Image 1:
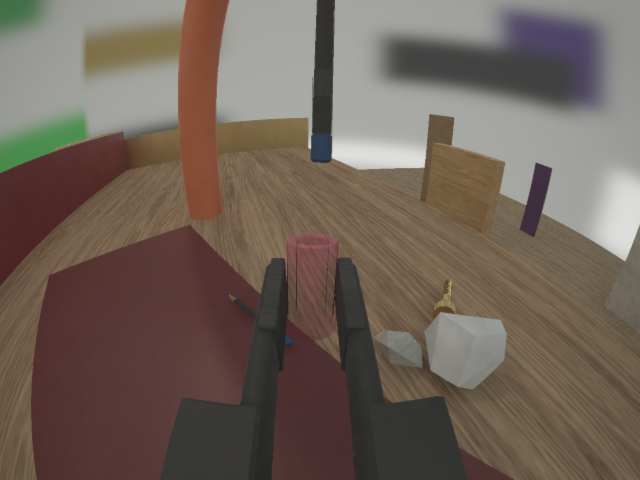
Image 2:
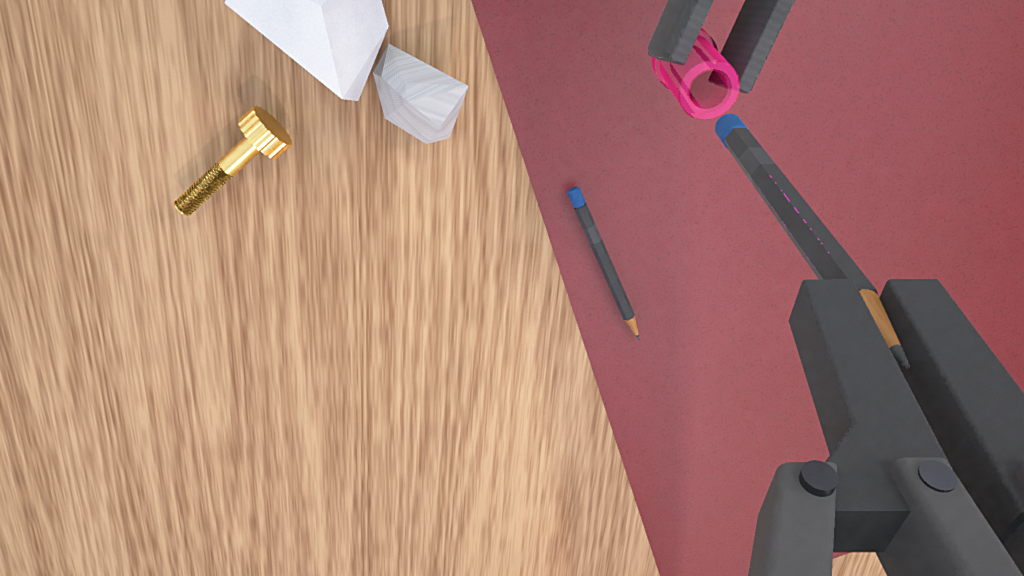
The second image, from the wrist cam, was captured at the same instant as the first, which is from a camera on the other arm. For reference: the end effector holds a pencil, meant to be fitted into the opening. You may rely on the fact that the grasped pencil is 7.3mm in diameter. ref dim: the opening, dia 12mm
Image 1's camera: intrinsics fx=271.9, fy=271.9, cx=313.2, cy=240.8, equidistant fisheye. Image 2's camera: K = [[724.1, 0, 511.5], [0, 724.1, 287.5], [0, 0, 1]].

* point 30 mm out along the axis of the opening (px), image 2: [737, 127]
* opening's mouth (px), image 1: [312, 239]

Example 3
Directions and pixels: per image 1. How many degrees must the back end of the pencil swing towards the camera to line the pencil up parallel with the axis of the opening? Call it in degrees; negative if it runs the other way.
0

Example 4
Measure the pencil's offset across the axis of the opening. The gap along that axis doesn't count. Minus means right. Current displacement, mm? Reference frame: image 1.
-1.9 mm

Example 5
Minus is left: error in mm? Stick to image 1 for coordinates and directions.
1.9 mm

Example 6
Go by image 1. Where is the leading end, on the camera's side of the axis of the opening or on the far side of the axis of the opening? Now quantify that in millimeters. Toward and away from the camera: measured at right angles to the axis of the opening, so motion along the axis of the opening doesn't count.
1.1 mm to the far side

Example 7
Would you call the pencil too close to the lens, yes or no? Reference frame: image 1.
No
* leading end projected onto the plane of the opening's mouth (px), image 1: [318, 238]
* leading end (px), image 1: [320, 162]
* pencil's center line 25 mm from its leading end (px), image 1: [323, 93]
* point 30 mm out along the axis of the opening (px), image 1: [315, 155]
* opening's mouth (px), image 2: [709, 91]
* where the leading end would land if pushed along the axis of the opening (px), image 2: [702, 91]
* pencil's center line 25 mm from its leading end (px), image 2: [754, 162]
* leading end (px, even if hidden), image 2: [727, 124]

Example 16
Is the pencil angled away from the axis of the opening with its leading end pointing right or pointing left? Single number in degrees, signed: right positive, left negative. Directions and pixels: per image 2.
0

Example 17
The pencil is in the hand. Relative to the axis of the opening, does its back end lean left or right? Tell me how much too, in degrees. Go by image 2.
0°

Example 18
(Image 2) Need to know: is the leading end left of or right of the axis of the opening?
left

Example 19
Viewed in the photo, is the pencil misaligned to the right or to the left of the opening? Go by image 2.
Left
